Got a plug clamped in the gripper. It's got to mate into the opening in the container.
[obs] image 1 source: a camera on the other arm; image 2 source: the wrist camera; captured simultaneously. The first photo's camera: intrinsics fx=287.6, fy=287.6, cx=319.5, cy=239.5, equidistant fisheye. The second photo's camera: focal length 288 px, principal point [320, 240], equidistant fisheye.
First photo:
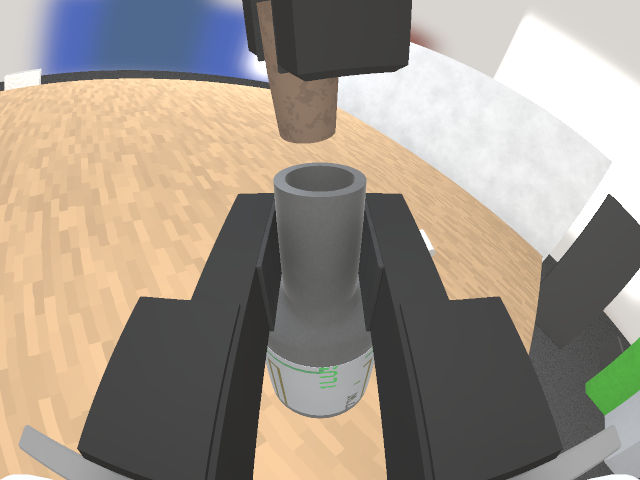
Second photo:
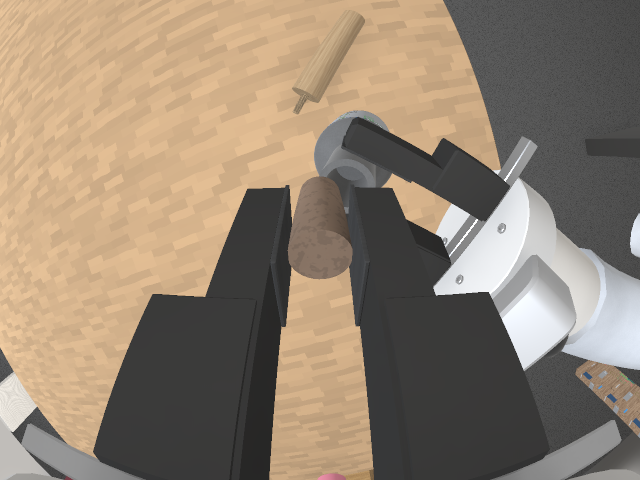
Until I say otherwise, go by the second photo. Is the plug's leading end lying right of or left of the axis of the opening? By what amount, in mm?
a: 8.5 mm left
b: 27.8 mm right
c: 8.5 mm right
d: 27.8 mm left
a
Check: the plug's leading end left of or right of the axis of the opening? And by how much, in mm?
8.5 mm left
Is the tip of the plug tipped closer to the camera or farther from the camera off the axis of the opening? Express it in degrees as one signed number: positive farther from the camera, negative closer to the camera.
-4
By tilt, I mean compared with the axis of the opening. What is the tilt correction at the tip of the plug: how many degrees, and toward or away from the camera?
4° away from the camera
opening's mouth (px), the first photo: [319, 177]
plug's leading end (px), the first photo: [307, 130]
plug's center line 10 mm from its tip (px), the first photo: [304, 96]
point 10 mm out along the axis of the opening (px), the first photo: [319, 139]
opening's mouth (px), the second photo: [346, 187]
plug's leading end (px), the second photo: [319, 194]
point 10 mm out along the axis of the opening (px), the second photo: [343, 196]
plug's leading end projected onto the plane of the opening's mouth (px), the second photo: [324, 185]
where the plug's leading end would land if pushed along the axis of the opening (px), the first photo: [308, 166]
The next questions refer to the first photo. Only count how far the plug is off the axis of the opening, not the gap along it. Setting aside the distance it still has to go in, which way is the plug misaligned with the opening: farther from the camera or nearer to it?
Farther
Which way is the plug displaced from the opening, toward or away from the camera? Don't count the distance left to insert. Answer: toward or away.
away
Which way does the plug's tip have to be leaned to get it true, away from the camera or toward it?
Toward
